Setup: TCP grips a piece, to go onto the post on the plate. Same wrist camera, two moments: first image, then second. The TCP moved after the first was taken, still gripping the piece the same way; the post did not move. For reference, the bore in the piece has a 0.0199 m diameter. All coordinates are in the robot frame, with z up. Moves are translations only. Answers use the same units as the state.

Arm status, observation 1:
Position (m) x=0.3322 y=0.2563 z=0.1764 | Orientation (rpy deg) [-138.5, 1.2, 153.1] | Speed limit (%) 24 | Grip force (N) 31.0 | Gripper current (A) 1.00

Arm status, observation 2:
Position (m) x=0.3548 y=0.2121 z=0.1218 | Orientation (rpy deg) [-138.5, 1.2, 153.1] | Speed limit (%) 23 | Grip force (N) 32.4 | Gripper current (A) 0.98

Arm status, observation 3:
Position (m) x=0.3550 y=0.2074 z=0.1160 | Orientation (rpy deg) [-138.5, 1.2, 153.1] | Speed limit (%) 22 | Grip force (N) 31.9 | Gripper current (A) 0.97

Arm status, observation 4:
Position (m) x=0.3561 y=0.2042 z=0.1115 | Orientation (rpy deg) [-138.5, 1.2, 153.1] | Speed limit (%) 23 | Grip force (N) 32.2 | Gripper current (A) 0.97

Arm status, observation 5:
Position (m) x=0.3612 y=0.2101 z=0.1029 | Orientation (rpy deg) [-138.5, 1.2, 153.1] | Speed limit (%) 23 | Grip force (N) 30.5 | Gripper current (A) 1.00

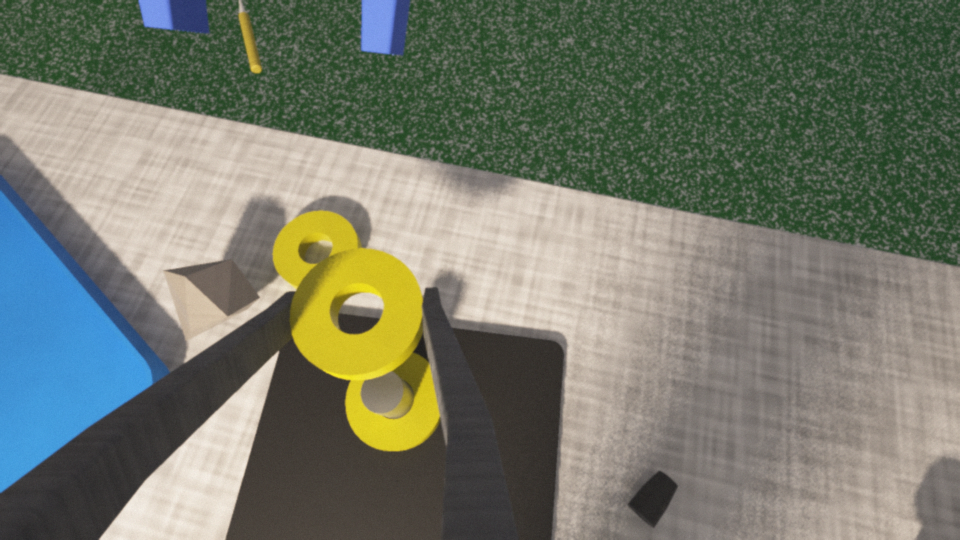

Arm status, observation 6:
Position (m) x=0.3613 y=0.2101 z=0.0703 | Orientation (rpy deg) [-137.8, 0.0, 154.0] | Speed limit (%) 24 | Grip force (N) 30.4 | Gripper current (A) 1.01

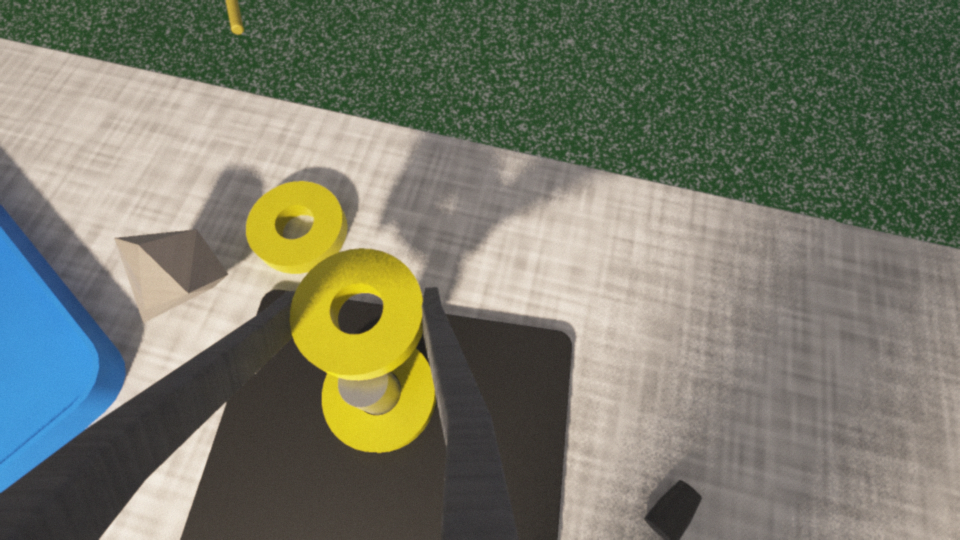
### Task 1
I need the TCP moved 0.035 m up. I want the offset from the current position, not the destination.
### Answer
x=0.0000 y=0.0000 z=0.0350

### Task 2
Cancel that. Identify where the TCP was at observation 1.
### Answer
x=0.3322 y=0.2563 z=0.1764
